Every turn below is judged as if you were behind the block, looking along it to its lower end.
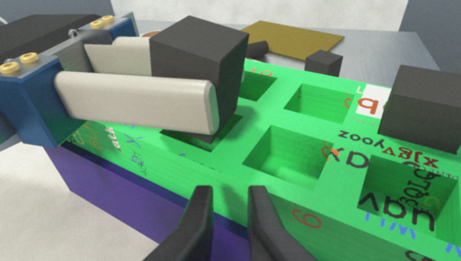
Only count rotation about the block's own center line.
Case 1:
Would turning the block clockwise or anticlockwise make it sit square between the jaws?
Anticlockwise
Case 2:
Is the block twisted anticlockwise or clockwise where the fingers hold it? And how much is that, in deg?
6.9° clockwise
